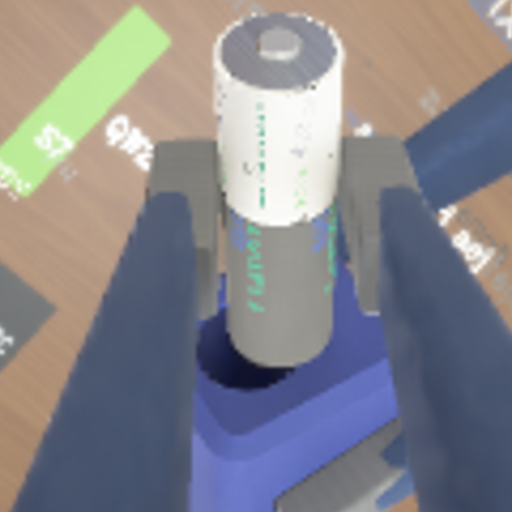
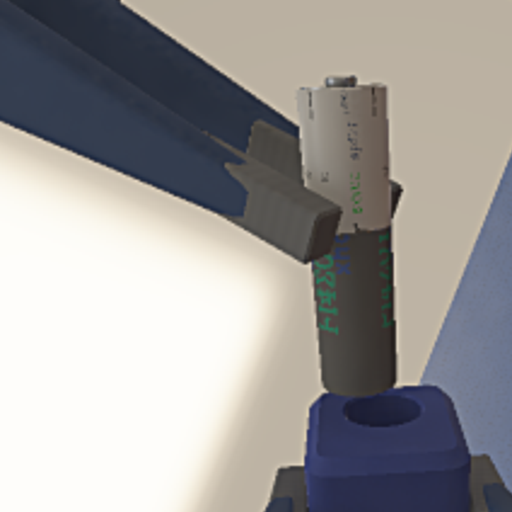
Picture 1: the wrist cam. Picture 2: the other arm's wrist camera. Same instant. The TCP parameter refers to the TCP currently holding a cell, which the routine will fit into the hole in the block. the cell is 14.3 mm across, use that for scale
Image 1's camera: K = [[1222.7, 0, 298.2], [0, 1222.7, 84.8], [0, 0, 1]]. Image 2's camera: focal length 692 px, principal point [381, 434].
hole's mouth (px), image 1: [247, 342]
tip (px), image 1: [280, 325]
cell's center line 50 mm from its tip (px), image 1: [278, 50]
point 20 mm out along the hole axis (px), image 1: [245, 251]
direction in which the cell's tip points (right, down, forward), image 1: [0.00, 0.74, 0.67]
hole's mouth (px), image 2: [383, 408]
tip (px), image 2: [359, 382]
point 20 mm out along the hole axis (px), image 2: [378, 309]
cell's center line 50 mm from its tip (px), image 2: [341, 85]
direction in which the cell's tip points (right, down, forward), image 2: [0.04, 0.89, 0.45]
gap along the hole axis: 7 mm
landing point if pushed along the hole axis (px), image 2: [361, 415]
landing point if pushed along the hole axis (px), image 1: [280, 355]
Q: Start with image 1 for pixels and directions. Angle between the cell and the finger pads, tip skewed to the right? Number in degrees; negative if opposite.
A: 0
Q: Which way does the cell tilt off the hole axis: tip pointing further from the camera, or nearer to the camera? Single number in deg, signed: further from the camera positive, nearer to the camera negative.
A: 0
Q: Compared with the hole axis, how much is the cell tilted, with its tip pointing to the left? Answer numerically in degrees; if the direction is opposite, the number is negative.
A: 0
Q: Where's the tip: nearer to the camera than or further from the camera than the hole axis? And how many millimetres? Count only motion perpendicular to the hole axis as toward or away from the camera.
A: nearer, 2 mm
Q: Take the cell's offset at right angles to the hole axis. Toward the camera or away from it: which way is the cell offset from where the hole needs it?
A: Toward
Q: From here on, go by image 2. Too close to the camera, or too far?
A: Too close.
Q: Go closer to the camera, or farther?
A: Farther.
